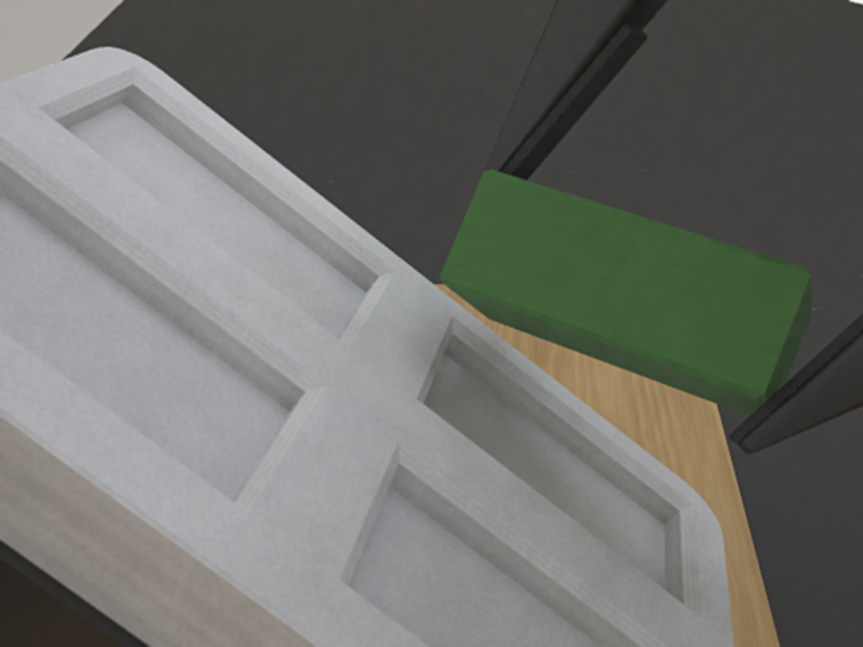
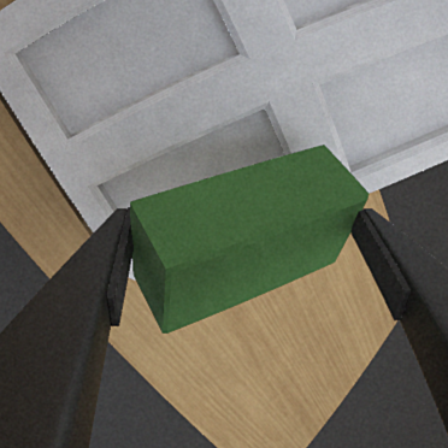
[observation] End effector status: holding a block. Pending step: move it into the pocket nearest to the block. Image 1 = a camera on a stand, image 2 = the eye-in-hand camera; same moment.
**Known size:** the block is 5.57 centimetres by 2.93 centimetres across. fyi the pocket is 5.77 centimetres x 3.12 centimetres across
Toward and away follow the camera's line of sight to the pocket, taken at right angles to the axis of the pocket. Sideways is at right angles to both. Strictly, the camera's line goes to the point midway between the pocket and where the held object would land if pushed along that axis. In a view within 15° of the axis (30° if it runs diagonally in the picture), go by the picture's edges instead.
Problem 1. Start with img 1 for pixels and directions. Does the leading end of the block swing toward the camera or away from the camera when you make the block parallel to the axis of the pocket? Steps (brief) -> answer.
If it were straight, the block would be seen about 70° from end-on
It's seen about 96° from end-on
Its back end leans 96 - 70 = 26° away from the camera, so its leading end points toward the camera
Final answer: Away
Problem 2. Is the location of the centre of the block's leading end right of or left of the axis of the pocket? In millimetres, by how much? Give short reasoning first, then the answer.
Leading end at (606, 354), pocket at (568, 457)
Gap along the axis ≈ 21.0 mm
Pushed straight in, it lands at (528, 433)
Its miss has a component of 45.2 px left
Scale that way ≈ 5.61 px/mm
Offset = 45.2 / 5.61 = 8.1 mm
Final answer: Left, 8.1 mm
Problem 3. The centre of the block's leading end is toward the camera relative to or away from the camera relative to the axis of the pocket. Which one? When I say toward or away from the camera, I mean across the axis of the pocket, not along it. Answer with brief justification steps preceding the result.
Img 1: leading end at (606, 354), pocket at (568, 457)
Img 2: leading end at (227, 206), pocket at (199, 191)
Let g be the gap along the axis, d the offset away from img 1's camera, and s the offset to the right in img 1
s ≈ -8.1 mm
In img 1 it looks 16.9 mm out along the axis: 0.91 g + 0.42 d + 0.01 s = 16.9
In img 2 it looks 4.2 mm out along the axis: 0.45 g + 0.89 d + 0.12 s = 4.2
Solving: g = 20.8 mm, d = -4.7 mm
Final answer: Toward
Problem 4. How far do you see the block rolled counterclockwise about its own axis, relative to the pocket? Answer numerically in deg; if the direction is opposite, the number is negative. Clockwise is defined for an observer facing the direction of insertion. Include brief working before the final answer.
Across its leading end, its midline runs from (467, 303) to (760, 411)
Matched to the pocket, that would run from (461, 292) to (748, 414)
So it's rolled about 26° clockwise
Final answer: -26
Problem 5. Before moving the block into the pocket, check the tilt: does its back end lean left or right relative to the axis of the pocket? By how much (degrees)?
Left, 23°
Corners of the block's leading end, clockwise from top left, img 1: (444, 284), (756, 398), (764, 421), (489, 319)
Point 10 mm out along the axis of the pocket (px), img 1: (605, 421)
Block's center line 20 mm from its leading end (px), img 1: (649, 247)
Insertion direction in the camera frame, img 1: [-0.59, 0.69, 0.42]
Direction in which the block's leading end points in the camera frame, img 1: [-0.38, 0.92, -0.07]
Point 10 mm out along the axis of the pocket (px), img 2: (200, 207)
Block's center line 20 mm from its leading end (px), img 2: (266, 263)
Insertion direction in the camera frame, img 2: [0.02, -0.52, 0.86]
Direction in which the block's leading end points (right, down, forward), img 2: [-0.44, -0.72, 0.54]
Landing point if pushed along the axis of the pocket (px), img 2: (223, 174)
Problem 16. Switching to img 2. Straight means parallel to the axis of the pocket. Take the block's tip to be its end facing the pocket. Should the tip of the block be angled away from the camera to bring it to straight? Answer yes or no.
yes
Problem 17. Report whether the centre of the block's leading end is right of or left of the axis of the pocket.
Right
